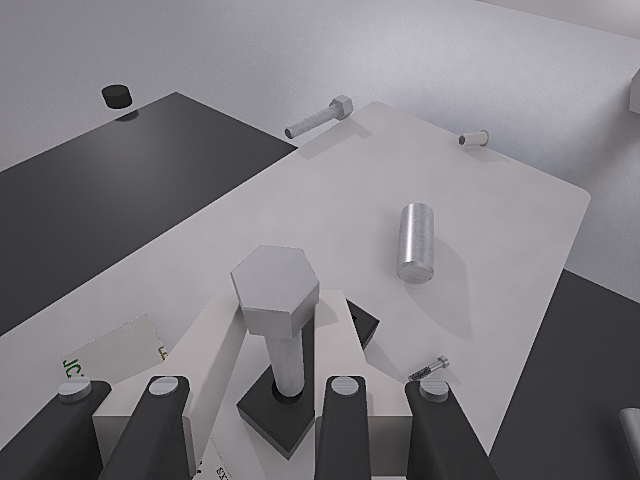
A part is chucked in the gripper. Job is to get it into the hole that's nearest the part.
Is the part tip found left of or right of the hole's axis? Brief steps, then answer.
Lower end at x=290, y=383, hole at x=287, y=387
Gap along the axis ≈ 9.3 mm
Pushed straight in, it lands at x=290, y=389
Its miss has a component of 2.8 px right
Scale that way ≈ 2.18 px/mm
Offset = 2.8 / 2.18 = 1.3 mm
Answer: right

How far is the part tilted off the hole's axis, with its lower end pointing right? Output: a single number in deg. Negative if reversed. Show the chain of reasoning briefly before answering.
Lower end at x=290, y=383
50 mm back along its center line: x=282, y=332
If it were straight, that would be at x=292, y=332
The difference has a component of 10.2 px left
At about 3.07 px/mm, that's 10.2 / 3.07 = 3.3 mm
Its top leans asin(3.3 / 50) = 4° that way, so its lower end points right
Answer: 4
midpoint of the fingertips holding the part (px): x=280, y=309
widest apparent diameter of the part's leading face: 21 px
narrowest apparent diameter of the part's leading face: 20 px
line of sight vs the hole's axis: 17°
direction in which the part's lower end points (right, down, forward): [0.00, 0.65, 0.76]
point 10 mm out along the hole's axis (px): x=287, y=380
